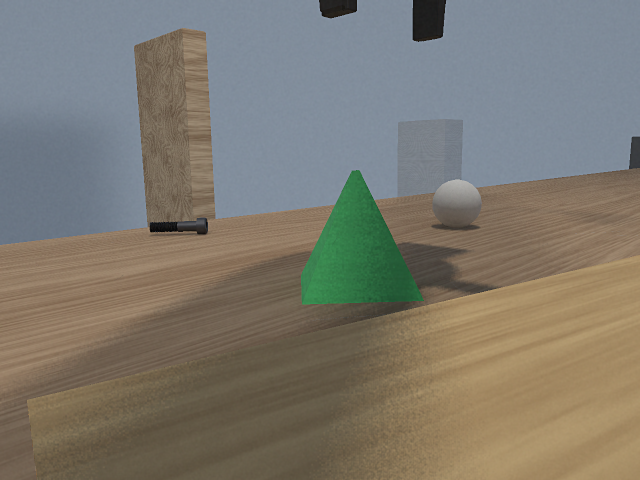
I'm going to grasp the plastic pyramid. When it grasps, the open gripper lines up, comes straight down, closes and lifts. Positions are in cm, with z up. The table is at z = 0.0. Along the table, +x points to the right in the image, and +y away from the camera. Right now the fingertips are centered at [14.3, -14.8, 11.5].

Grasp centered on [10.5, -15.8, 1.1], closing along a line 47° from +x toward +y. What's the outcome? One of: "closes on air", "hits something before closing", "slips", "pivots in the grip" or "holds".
slips
